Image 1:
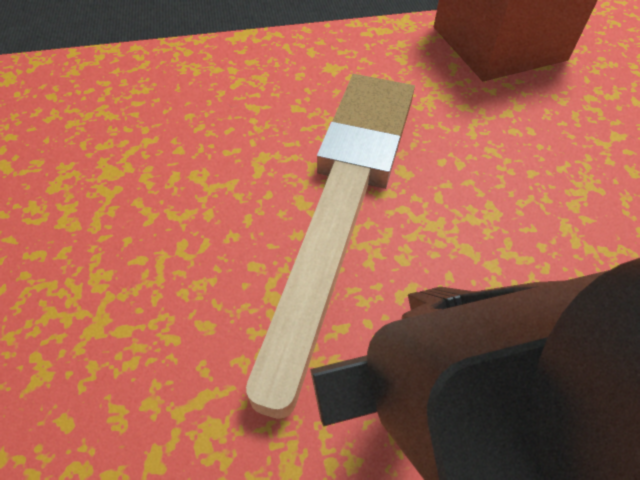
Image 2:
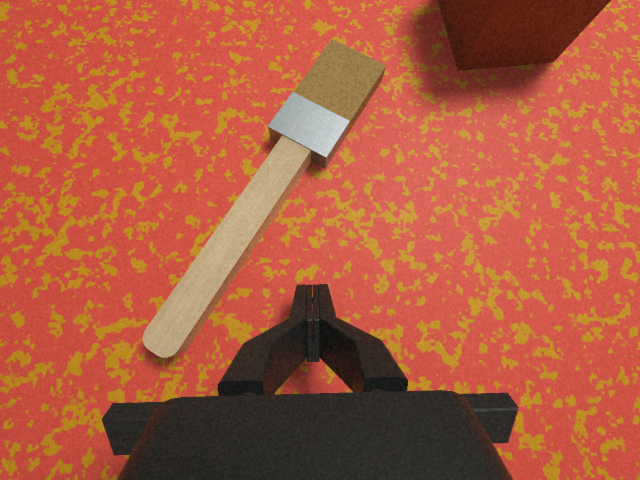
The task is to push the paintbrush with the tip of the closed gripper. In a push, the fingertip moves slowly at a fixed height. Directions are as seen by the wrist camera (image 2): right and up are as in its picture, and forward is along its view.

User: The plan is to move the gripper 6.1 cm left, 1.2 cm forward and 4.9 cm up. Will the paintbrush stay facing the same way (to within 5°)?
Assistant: No.
